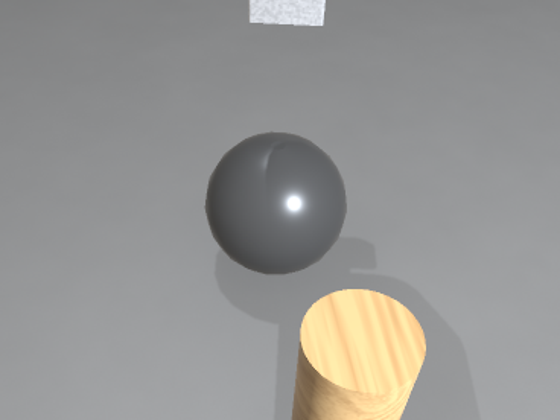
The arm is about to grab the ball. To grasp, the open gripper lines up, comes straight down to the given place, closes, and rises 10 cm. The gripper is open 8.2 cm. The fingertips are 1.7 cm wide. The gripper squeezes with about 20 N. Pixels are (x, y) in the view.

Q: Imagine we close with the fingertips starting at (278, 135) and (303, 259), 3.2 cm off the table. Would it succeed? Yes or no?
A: Yes
